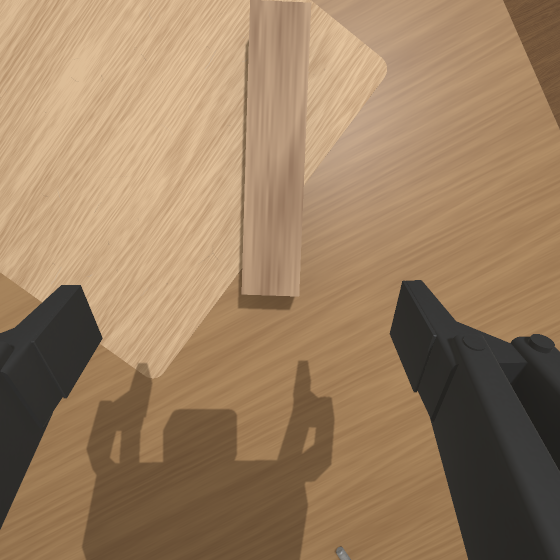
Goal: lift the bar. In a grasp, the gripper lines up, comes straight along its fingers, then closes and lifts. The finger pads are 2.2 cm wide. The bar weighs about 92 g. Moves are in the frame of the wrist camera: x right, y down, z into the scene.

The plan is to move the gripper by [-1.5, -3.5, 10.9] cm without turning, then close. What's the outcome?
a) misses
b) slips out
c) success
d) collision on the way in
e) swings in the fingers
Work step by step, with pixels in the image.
Open fingertips: [165, 240] and [314, 239]
Their height above the table: 1.2 cm
Way in: clear.
The fingers overlap it by 2.3 cm from their tips.
Width at the pads: 4.0 cm
Once gripped, the pads press on it head-on.
Weight: about 92 g
Center of mass: [275, 159]
The pads can hold that.
Answer: c

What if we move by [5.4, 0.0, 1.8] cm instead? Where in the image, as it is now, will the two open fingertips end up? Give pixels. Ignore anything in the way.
[267, 308] and [524, 304]

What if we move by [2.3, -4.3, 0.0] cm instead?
[164, 176] and [466, 173]
